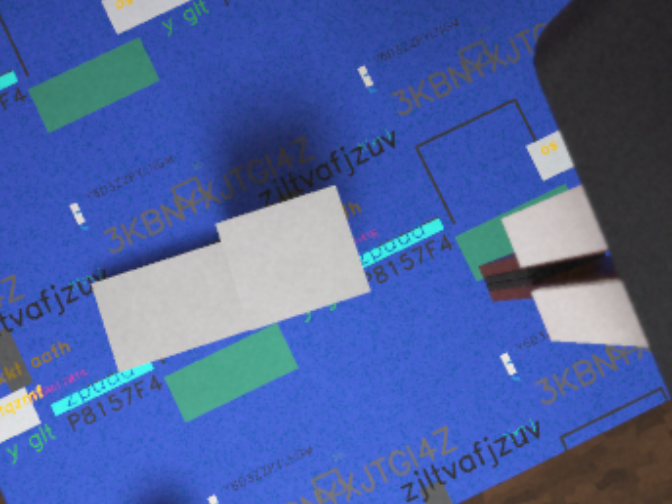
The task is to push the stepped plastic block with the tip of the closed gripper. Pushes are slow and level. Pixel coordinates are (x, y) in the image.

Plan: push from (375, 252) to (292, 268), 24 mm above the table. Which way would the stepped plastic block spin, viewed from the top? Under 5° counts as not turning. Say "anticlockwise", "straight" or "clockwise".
straight
